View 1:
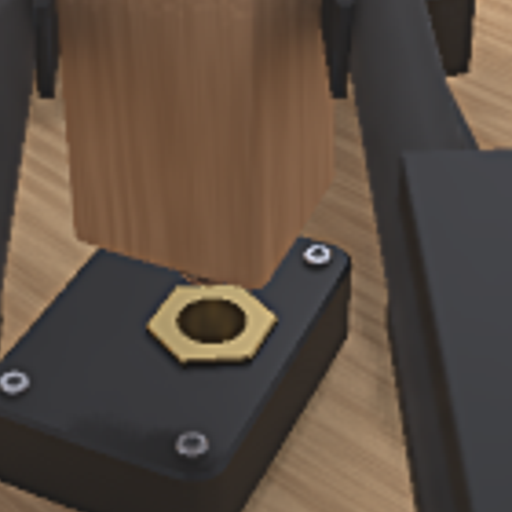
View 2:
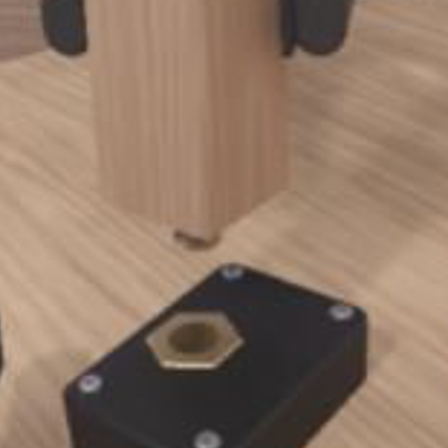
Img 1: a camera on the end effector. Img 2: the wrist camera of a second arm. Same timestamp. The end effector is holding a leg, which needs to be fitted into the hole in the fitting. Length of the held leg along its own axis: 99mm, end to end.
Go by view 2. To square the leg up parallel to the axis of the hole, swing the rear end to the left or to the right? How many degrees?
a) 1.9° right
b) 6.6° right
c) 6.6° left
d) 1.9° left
d
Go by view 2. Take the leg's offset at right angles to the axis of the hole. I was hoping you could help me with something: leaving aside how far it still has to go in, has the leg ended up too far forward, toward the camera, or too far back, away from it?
back
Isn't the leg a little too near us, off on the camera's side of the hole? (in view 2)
No
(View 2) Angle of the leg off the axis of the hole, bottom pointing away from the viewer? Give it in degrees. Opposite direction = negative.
-0.9
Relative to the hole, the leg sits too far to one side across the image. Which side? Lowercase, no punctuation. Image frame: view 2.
right
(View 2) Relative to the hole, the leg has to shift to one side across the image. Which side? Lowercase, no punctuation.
left
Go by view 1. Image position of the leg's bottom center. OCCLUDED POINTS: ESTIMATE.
[210, 265]
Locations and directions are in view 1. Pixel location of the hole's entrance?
[211, 320]
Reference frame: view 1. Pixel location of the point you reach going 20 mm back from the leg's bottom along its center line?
[205, 154]
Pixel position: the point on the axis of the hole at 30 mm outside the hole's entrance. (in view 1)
[209, 164]
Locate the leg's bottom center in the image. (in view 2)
[197, 240]
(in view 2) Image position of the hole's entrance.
[194, 337]
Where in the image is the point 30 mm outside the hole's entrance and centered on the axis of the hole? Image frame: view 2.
[183, 211]
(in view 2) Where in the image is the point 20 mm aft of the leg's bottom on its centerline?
[193, 151]
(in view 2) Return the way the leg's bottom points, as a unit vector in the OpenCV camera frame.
[0.02, 0.88, 0.48]
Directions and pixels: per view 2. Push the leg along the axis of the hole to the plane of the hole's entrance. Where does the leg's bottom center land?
[203, 313]
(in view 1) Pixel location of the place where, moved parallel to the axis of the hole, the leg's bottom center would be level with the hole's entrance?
[211, 358]
